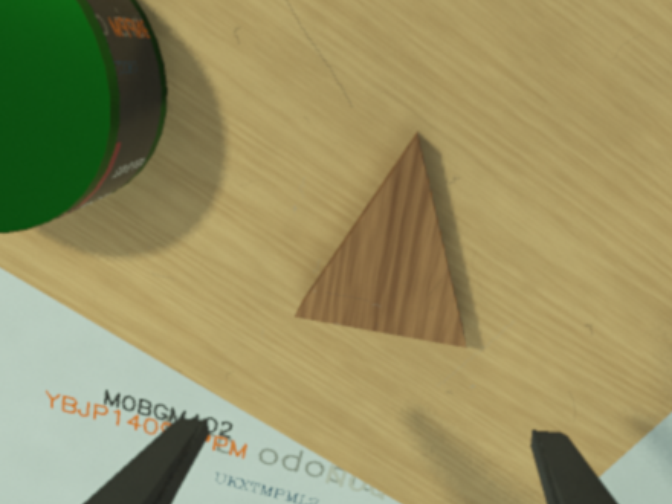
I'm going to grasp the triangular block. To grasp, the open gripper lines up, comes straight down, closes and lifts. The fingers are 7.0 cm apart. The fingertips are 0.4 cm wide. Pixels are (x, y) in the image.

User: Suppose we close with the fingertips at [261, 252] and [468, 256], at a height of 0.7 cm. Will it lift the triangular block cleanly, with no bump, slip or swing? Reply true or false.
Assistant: true
